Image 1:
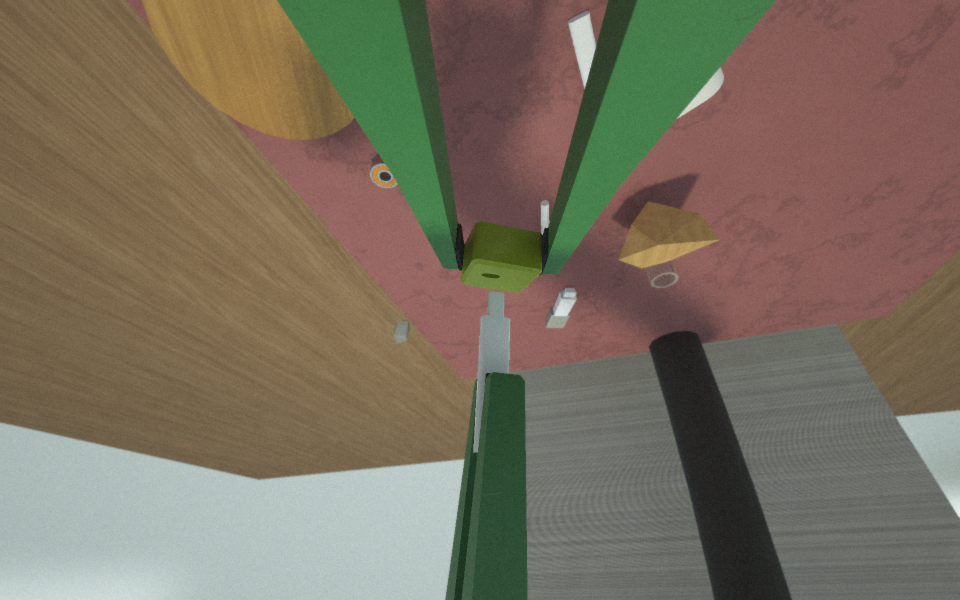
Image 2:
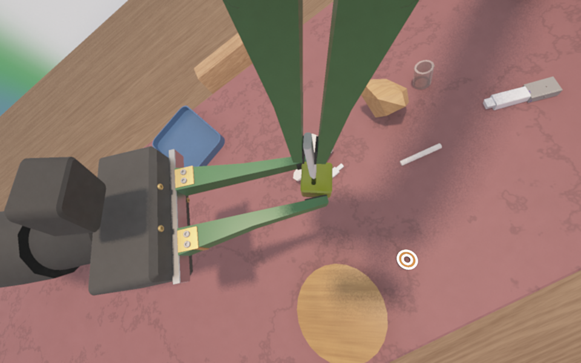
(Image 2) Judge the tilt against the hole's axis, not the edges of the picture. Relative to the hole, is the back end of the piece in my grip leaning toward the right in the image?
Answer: No
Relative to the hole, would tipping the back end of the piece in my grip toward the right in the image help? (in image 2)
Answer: Yes
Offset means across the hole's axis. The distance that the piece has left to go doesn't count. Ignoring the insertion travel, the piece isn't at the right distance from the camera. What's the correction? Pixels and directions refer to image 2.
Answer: Bring it closer to the camera.
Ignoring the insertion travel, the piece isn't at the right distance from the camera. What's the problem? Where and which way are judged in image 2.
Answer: It's too far from the camera.
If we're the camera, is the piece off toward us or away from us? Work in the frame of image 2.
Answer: away from us
